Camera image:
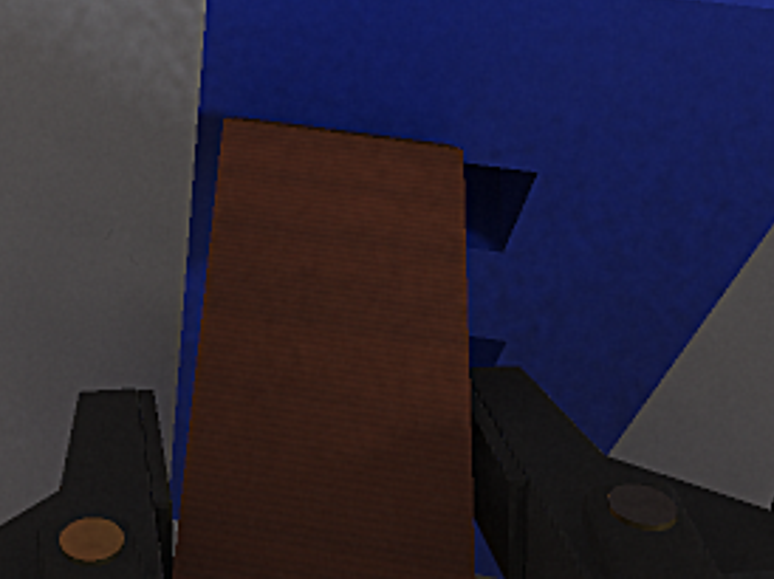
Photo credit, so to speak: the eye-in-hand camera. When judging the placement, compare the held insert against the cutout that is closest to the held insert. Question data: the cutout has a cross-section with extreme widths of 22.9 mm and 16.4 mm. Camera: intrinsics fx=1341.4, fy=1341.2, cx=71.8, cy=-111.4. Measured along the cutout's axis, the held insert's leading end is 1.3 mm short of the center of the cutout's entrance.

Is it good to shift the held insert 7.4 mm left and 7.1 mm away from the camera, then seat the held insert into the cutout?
Not yet. That move goes the wrong way. Shift the held insert 7.4 mm right and 7.1 mm away from the camera. Then push it straight in.
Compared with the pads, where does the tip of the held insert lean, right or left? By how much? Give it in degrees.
Right, 13 degrees
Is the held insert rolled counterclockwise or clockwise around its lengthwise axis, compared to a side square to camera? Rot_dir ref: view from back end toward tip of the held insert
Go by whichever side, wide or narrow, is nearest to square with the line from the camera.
Clockwise
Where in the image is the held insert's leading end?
(332, 167)
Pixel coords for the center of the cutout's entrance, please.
(406, 198)
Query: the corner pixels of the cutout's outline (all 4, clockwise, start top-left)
(302, 140), (538, 172), (503, 252), (287, 222)
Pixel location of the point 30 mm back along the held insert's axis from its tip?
(318, 469)
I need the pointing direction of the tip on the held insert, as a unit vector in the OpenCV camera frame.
[0.17, -0.73, 0.67]
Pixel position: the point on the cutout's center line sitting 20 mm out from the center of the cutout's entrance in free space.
(404, 386)
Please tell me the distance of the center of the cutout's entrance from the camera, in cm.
14.7 cm
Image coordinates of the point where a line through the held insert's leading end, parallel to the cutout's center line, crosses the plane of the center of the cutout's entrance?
(333, 156)
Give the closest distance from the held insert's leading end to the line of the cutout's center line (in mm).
10.2 mm
